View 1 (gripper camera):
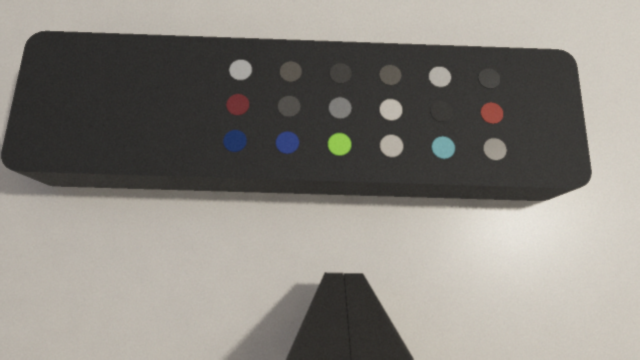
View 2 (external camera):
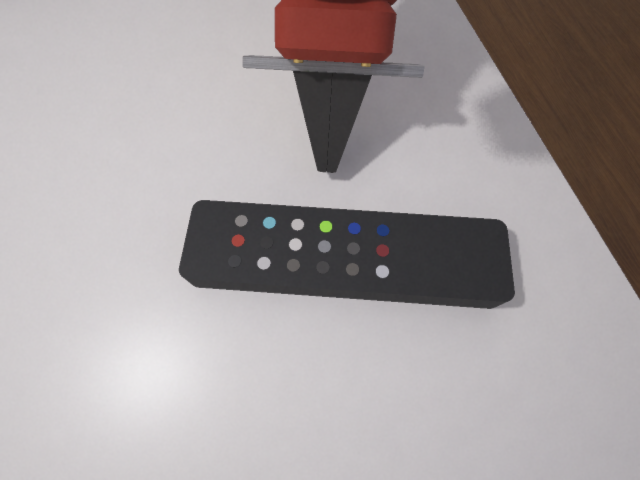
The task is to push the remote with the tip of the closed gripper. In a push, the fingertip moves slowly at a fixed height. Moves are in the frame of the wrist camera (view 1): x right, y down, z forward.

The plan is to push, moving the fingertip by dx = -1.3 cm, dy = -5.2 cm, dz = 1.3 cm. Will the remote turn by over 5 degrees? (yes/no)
no
